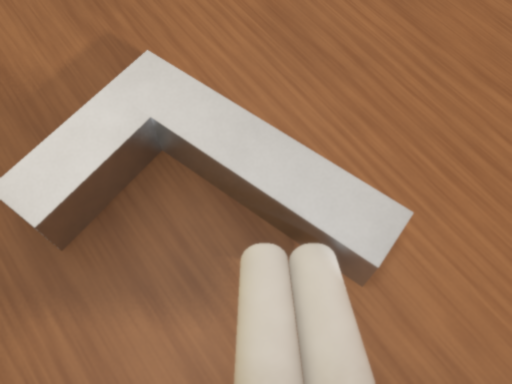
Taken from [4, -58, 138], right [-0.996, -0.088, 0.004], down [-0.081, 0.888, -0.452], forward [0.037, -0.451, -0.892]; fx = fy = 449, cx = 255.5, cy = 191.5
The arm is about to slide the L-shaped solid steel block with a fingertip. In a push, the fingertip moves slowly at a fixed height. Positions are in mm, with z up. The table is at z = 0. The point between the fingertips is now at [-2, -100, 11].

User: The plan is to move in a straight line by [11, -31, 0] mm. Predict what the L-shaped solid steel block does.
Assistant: It slides, and turns counterclockwise by about 20° (seen from above).
